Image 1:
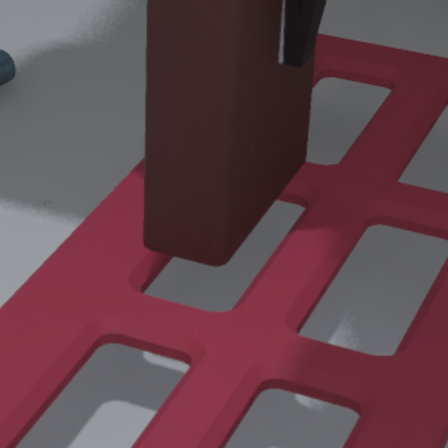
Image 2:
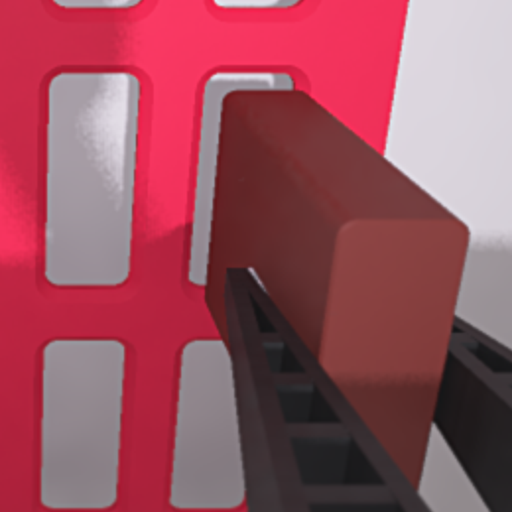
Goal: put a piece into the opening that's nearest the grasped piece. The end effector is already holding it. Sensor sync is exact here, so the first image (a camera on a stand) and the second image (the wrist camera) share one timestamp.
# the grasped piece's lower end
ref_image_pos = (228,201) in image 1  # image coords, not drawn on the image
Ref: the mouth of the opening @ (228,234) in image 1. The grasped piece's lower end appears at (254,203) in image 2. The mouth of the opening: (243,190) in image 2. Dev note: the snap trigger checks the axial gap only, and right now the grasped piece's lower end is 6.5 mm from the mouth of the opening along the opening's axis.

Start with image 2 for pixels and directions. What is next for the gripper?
It's lined up and straight, so push it straight in.
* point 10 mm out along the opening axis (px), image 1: (231,183)
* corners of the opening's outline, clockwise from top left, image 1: (230,170), (313,189), (225,308), (134,284)
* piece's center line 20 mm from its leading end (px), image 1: (233,93)
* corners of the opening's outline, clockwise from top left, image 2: (208,76), (301,76), (274,293), (190,293)
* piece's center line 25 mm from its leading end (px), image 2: (298,265)
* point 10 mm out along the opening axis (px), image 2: (257,211)
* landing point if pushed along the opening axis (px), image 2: (245,190)
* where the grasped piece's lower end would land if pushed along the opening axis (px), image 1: (226,233)
